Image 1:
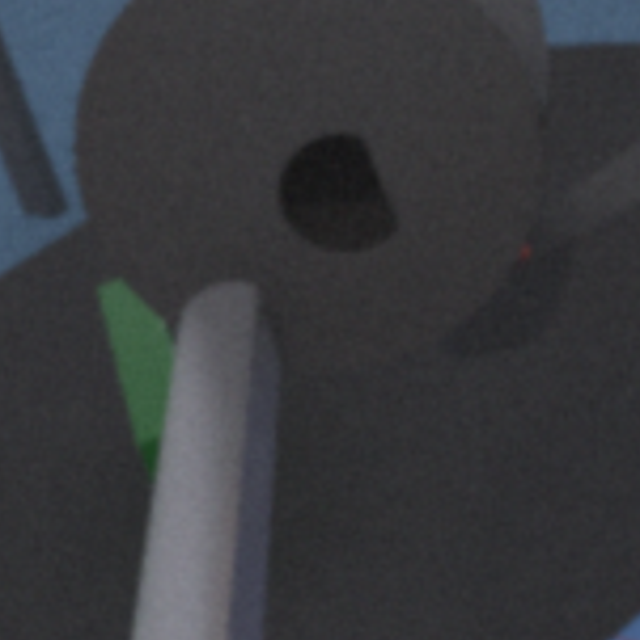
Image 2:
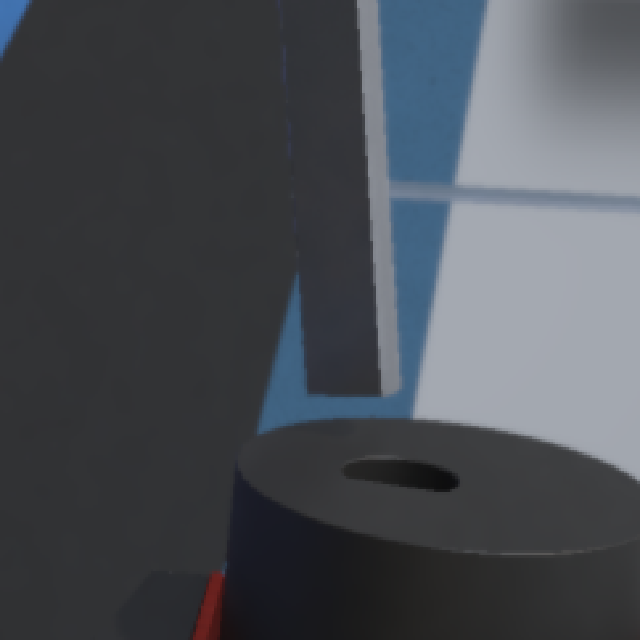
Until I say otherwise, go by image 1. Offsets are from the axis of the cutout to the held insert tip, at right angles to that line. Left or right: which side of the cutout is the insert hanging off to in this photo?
left
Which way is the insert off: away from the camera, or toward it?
away
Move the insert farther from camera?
No
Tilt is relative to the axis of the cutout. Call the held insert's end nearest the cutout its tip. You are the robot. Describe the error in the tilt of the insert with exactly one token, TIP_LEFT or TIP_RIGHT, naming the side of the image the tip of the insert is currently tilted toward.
TIP_LEFT
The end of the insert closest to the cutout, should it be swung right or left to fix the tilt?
It should be swung right.
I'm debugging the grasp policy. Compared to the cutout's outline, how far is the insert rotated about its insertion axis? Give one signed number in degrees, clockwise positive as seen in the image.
9°
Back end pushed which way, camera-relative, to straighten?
Toward the camera.
